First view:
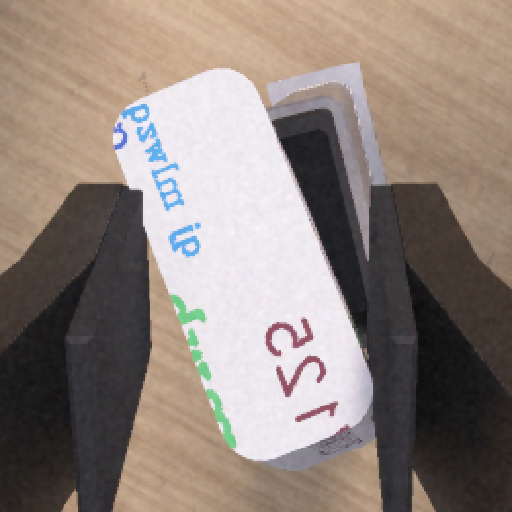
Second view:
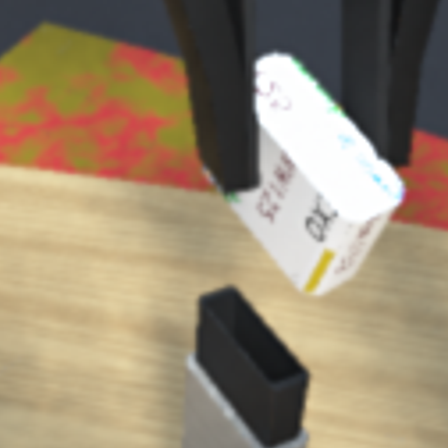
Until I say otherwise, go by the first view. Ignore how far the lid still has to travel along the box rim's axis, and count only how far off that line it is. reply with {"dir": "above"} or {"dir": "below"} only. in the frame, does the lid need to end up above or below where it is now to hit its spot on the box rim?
{"dir": "above"}

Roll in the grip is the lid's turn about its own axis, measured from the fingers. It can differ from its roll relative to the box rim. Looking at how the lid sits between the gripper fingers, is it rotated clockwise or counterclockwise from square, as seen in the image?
Counterclockwise

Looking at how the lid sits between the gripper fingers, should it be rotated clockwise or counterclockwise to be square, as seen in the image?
Clockwise

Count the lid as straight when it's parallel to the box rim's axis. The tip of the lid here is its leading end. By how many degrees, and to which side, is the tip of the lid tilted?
4° to the right

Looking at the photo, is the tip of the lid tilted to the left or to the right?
To the right.

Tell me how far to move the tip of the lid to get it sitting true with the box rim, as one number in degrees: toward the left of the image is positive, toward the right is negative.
4°

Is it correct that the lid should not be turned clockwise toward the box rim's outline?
No

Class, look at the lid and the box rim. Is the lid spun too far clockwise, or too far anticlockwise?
anticlockwise

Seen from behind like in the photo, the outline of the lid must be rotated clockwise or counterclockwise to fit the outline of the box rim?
clockwise

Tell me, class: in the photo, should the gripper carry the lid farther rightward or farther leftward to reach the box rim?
It should carry it farther rightward.

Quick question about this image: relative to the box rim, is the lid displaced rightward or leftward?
It's displaced leftward.

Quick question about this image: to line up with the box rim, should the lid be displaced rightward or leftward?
It should be displaced rightward.

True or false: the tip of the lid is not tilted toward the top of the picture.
True
